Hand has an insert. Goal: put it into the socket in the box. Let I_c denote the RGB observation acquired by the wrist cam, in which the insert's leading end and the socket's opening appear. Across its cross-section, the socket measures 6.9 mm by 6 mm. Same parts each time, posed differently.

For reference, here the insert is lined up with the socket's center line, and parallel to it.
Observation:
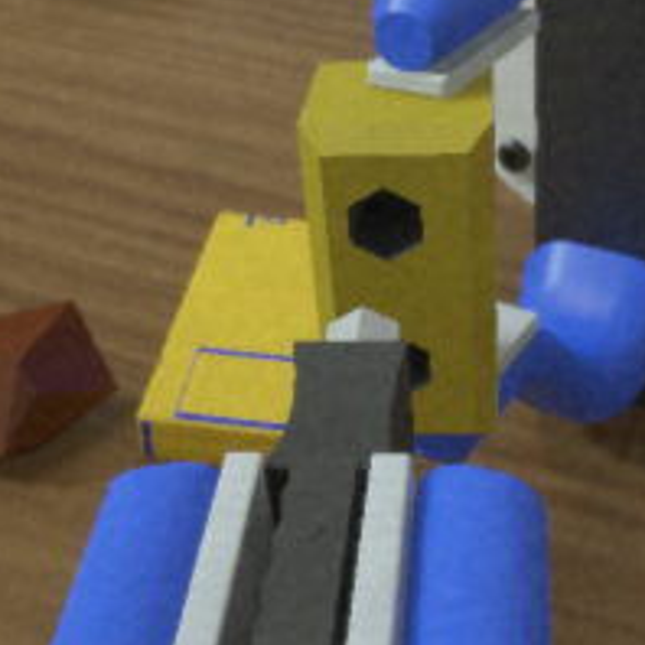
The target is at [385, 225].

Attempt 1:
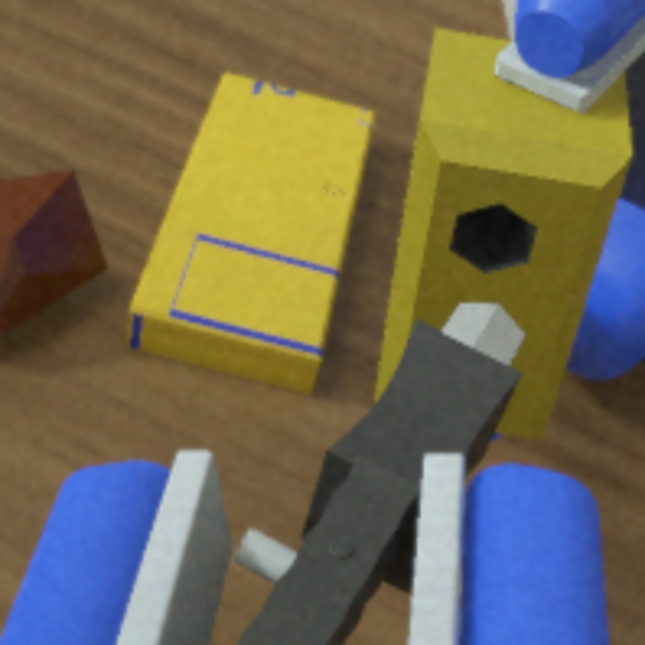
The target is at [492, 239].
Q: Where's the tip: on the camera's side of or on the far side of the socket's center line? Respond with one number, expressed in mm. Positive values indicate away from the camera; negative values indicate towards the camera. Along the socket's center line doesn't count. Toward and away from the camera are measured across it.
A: 0
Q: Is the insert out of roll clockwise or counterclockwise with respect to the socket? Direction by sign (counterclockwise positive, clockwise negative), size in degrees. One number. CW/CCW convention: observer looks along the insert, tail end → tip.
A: -6
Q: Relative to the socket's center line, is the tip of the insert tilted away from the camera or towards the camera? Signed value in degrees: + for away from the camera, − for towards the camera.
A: 4
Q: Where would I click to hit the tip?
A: [487, 330]
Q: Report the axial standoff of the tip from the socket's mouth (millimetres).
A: 11 mm

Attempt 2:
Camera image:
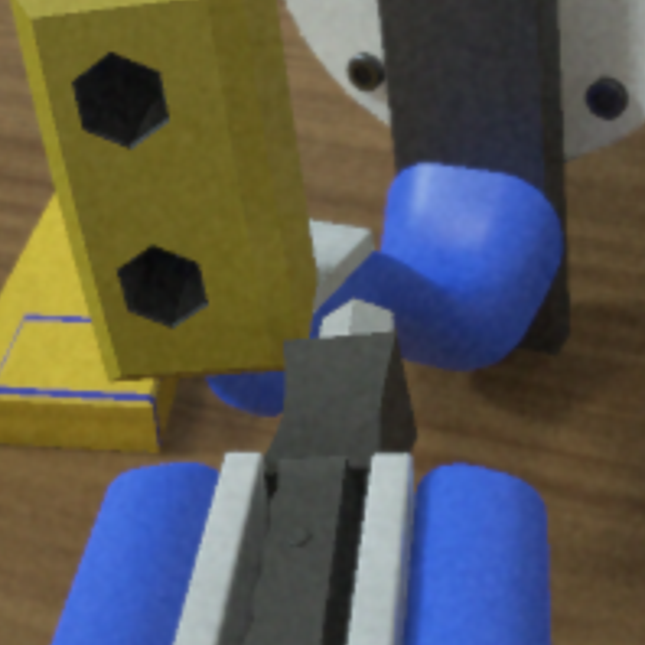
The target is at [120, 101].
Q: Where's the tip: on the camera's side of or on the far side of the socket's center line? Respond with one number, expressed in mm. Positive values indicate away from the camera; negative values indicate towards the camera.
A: 12
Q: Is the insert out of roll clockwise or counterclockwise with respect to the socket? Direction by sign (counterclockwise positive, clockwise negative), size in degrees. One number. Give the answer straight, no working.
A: 3
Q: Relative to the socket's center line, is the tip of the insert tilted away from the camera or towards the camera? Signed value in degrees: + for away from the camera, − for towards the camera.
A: -3
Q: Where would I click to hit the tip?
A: [361, 329]
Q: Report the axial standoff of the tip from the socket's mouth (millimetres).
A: 1 mm

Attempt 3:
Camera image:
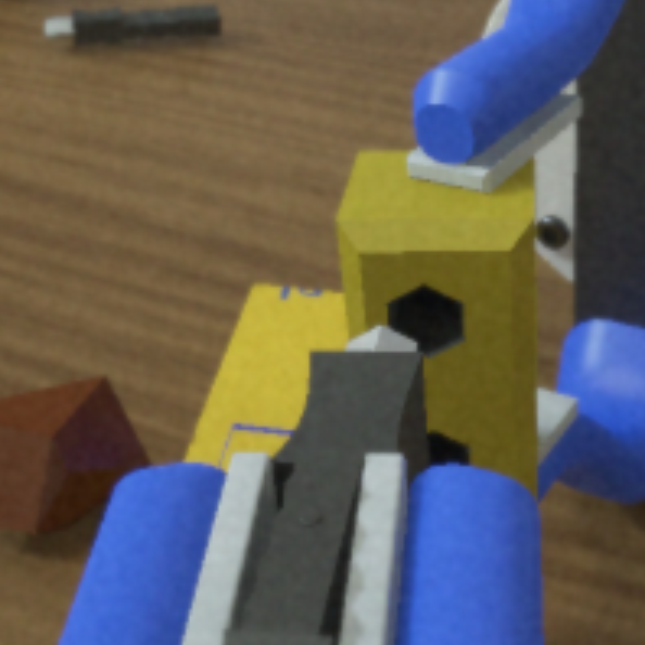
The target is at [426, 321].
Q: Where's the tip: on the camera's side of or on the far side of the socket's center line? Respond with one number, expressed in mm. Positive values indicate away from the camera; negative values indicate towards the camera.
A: -4
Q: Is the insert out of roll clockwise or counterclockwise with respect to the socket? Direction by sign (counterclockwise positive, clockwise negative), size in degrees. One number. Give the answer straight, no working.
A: -1
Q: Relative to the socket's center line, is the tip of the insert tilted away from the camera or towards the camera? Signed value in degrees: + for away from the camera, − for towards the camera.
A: 2
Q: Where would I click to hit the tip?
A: [384, 357]
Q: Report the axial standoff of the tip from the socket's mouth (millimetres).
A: 12 mm

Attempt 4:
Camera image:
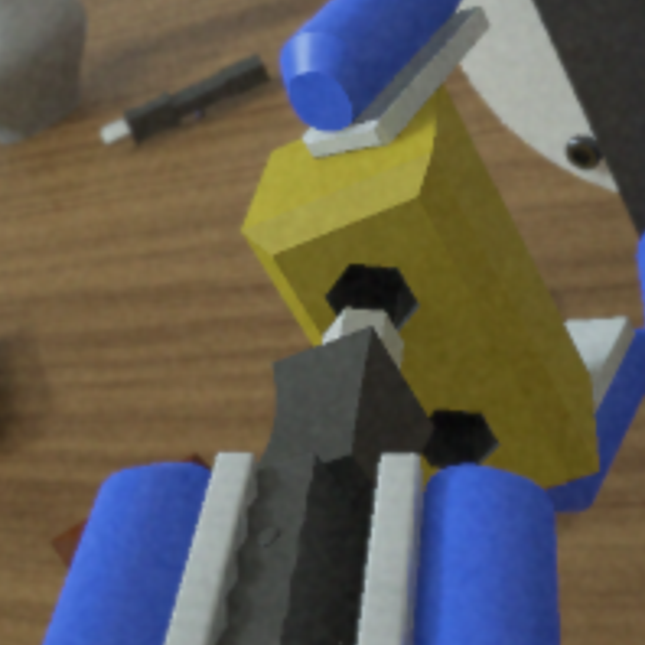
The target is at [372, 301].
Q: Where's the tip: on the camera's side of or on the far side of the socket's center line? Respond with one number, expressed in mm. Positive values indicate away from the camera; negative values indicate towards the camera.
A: 0
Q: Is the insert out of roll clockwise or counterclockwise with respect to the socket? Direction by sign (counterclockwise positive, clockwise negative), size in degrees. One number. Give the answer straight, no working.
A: 0
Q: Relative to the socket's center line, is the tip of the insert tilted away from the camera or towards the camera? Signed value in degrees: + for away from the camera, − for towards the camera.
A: 0
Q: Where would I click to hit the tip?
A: [364, 337]
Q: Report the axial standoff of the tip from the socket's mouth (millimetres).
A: 4 mm

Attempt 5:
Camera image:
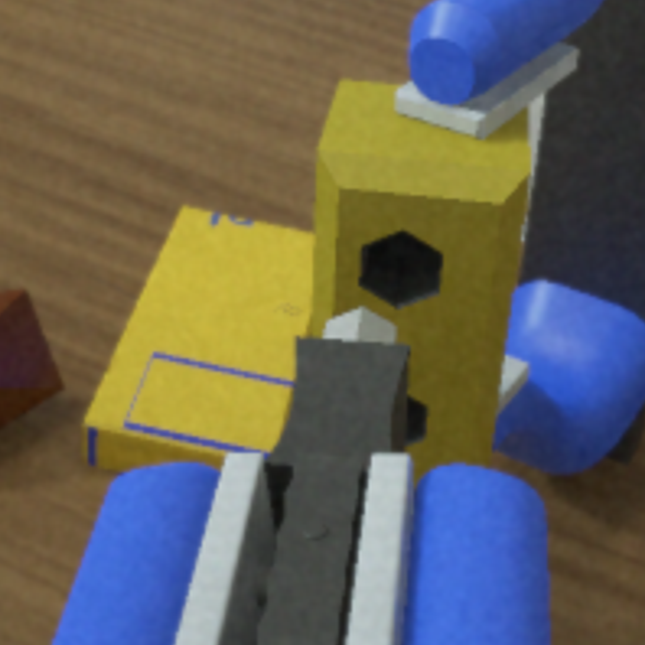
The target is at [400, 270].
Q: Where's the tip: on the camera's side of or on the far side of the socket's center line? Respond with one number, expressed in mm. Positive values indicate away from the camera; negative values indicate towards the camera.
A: 2
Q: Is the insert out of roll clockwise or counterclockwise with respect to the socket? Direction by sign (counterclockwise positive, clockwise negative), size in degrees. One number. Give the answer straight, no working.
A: 2
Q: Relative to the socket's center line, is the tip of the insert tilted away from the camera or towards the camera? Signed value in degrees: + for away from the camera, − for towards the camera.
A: 0
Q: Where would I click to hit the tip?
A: [361, 338]
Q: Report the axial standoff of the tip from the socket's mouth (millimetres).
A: 7 mm

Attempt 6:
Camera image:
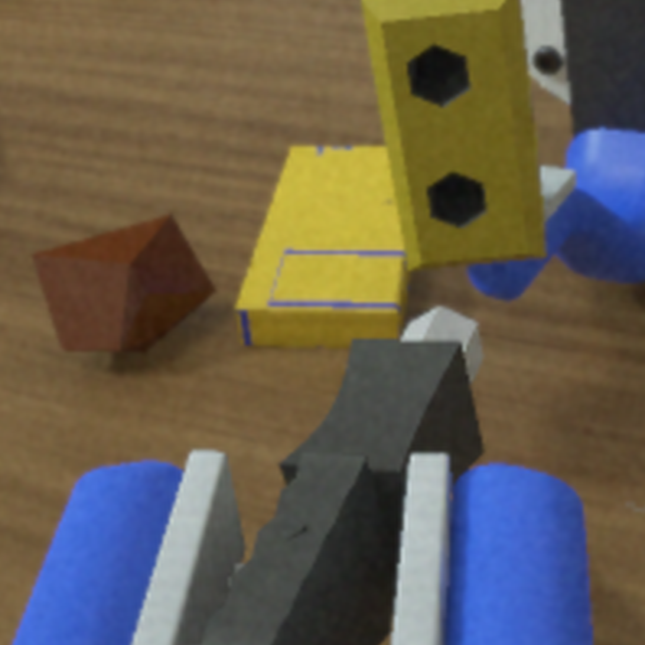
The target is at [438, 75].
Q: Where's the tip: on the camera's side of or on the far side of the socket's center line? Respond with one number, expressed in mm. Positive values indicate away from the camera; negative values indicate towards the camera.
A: 1
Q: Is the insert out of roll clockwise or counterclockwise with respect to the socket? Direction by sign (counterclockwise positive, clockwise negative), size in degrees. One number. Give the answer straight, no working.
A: 3
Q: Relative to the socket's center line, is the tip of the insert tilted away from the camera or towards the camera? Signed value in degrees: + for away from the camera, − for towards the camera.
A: -3
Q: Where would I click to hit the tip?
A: [447, 337]
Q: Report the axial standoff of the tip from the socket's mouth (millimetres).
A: 46 mm

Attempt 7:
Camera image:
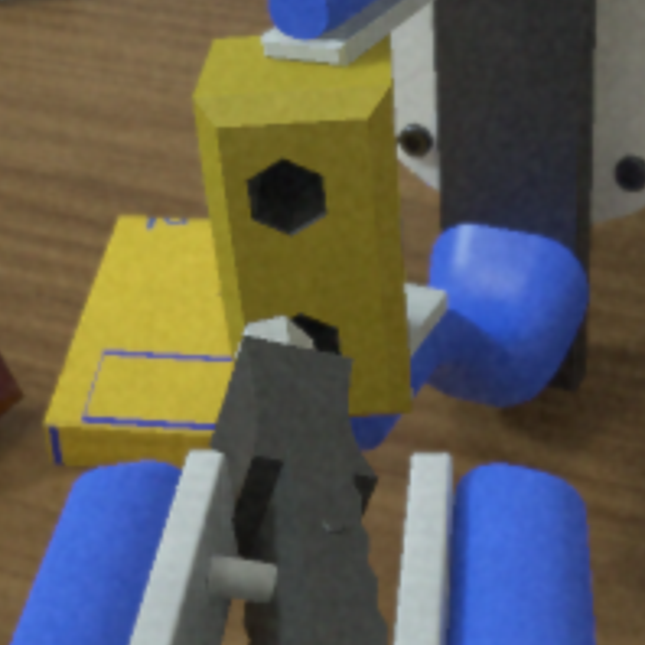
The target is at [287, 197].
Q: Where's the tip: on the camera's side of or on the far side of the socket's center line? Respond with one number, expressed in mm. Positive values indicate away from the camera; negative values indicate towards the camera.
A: 5
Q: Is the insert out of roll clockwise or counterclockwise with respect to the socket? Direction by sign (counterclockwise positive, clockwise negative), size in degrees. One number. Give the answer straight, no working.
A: -23
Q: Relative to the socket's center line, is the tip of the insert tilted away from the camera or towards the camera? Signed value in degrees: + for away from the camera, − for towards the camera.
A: 2
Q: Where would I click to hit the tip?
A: [273, 346]
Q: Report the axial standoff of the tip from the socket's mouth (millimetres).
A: 15 mm
